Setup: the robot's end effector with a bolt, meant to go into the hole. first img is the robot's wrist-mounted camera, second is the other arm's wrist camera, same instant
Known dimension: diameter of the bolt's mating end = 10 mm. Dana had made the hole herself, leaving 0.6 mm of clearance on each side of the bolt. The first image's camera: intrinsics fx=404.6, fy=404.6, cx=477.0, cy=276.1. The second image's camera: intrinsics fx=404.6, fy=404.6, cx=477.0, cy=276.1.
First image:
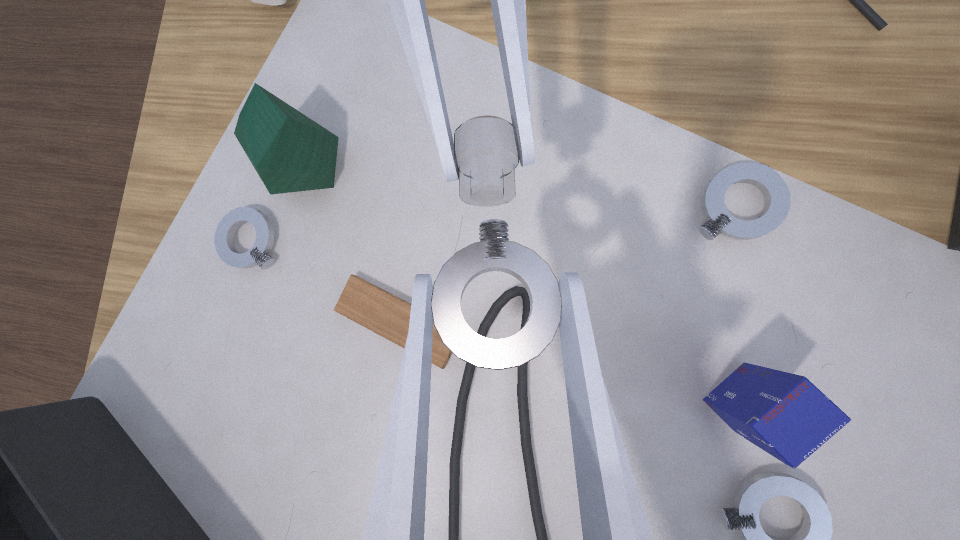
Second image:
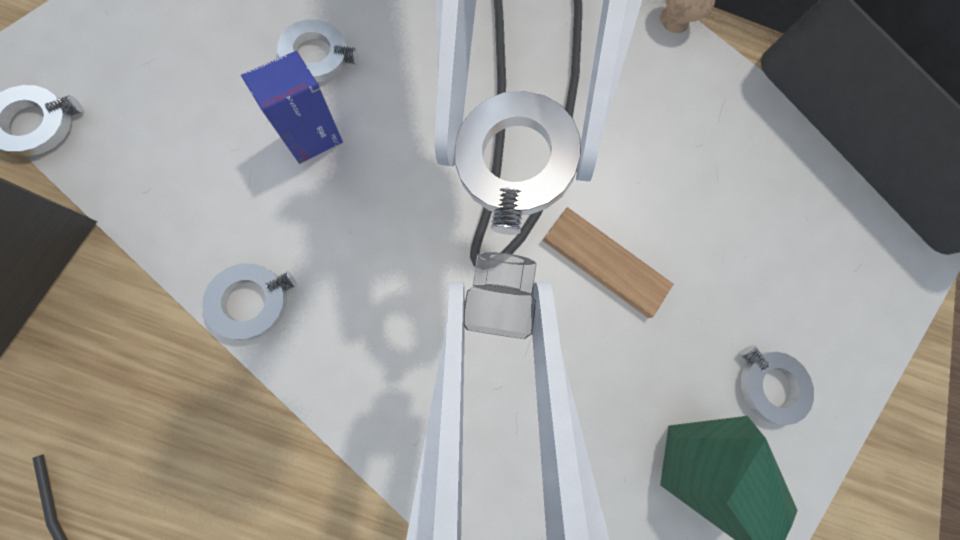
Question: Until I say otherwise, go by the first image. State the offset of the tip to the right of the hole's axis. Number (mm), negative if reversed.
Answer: +1.9
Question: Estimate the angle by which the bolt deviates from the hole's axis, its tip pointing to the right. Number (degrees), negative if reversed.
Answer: 0
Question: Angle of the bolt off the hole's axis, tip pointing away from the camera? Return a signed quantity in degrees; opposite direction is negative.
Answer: 0
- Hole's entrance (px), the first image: x=487, y=196
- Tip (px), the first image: x=493, y=223
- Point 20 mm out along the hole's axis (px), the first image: x=488, y=254
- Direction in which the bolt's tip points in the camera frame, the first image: [-0.02, -0.98, 0.20]
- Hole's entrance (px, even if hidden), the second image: x=507, y=258
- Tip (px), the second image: x=505, y=231
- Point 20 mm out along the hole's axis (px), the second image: x=516, y=198
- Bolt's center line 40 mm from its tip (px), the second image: x=522, y=116
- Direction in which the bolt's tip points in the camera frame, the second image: [-0.15, 0.98, -0.13]
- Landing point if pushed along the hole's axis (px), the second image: x=501, y=258
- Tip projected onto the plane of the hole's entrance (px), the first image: x=492, y=198
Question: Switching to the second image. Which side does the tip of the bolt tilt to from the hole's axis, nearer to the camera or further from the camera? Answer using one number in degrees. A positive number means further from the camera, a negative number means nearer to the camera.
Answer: 0
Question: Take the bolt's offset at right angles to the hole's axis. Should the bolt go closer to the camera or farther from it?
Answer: Closer
